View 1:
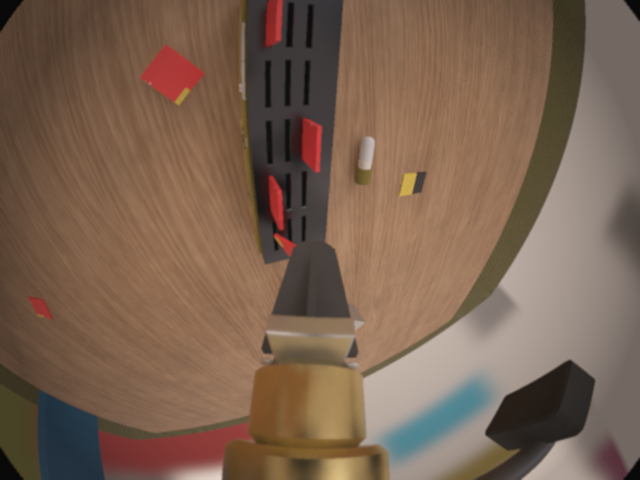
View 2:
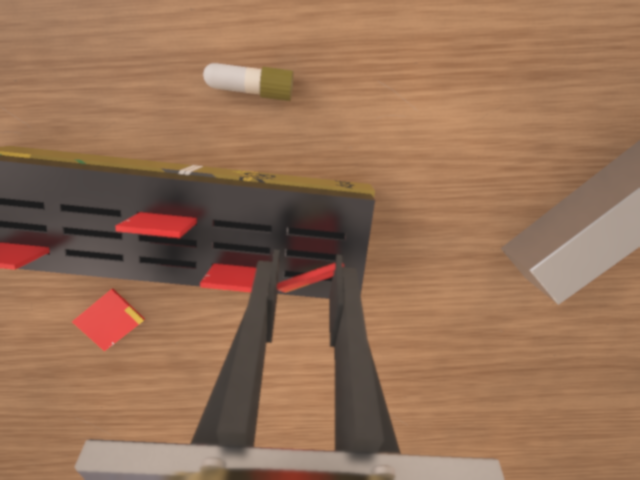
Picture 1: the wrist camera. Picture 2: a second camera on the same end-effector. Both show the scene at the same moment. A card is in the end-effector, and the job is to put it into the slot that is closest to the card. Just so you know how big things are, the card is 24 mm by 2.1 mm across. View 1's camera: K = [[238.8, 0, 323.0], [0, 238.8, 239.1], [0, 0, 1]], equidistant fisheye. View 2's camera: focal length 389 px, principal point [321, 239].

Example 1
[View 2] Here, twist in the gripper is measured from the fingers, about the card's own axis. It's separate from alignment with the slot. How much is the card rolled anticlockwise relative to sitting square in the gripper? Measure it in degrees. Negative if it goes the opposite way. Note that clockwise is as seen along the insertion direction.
+23.2
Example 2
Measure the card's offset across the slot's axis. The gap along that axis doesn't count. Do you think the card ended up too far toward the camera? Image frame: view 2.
Yes
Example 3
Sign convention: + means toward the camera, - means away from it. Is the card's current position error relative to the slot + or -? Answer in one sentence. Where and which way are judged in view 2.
The error is +.
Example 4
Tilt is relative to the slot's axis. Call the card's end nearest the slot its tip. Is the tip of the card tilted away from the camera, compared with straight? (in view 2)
Yes
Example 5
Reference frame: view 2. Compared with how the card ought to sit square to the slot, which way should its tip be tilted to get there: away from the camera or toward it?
Toward it
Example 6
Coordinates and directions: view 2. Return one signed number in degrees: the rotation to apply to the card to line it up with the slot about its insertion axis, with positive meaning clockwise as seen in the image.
25.1
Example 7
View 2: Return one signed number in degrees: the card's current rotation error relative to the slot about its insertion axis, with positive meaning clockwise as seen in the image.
-25.1
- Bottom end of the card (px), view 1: [282, 244]
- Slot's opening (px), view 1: [275, 237]
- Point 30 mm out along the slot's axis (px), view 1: [288, 267]
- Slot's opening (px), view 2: [311, 276]
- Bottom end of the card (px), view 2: [311, 280]
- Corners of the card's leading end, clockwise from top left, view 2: [284, 287], [337, 269], [339, 273], [285, 292]
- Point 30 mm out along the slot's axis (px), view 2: [310, 308]
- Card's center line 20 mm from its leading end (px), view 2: [310, 277]
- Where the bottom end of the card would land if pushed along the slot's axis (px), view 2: [312, 272]
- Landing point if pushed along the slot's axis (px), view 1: [278, 236]
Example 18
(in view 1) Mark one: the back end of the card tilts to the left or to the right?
right
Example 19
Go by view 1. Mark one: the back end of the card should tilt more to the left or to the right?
left
